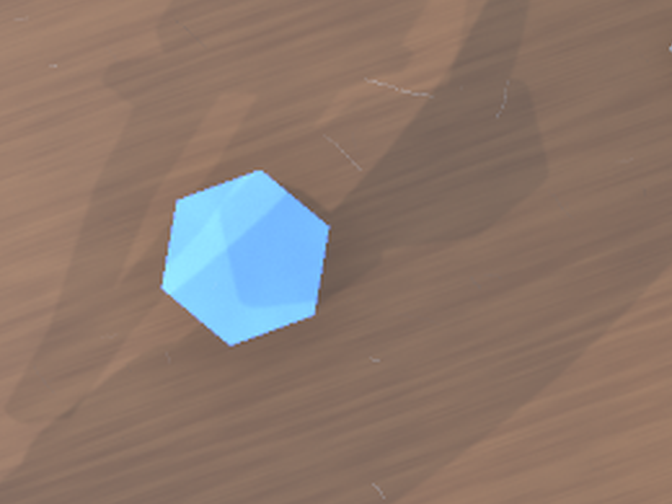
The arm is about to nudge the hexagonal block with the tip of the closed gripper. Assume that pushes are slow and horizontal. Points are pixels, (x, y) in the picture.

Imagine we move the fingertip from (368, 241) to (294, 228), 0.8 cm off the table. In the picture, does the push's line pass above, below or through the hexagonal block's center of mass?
Above it

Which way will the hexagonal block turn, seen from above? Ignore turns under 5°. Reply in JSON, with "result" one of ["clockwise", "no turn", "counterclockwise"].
{"result": "counterclockwise"}
